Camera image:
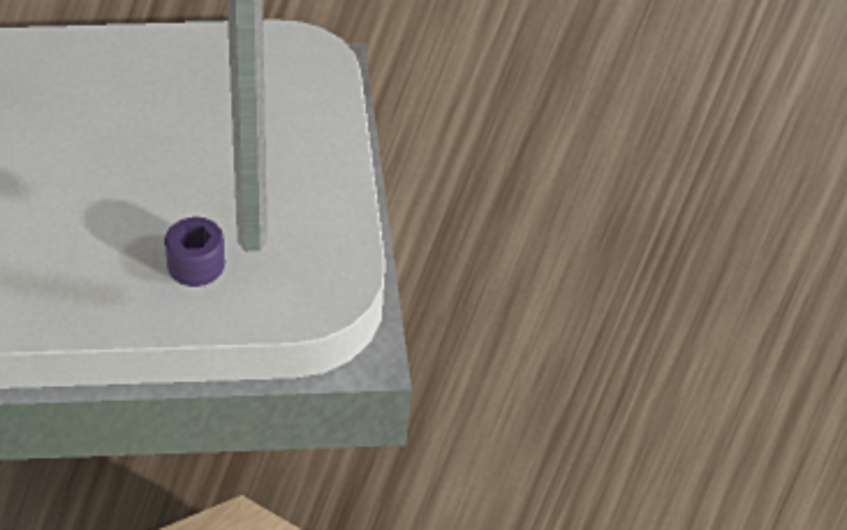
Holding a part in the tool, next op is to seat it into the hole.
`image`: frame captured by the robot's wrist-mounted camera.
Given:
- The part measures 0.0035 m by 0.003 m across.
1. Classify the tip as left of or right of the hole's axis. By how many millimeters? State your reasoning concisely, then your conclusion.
Tip at [252, 242], hole at [194, 236]
Gap along the axis ≈ 8.6 mm
Pushed straight in, it lands at [254, 290]
Its miss has a component of 57.0 px right
Scale that way ≈ 8.27 px/mm
Offset = 57.0 / 8.27 = 6.9 mm
So: 6.9 mm right
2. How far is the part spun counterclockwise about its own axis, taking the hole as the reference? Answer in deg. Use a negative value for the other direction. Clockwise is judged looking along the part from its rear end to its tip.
0
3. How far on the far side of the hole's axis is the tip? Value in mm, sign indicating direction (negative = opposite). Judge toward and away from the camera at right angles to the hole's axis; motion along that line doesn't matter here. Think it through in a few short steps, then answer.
Tip at [252, 242], hole at [194, 236]
Gap along the axis ≈ 8.6 mm
Pushed straight in, it lands at [254, 290]
Its miss has a component of 57.2 px closer to the camera
Scale that way ≈ 6.39 px/mm
Offset = 57.2 / 6.39 = 9.0 mm
So: -9.0
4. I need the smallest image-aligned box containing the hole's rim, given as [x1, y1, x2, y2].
[177, 225, 210, 248]
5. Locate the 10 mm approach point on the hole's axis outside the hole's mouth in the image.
[189, 180]
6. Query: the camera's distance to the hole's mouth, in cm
16.2 cm
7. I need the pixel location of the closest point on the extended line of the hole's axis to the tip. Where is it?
[190, 189]
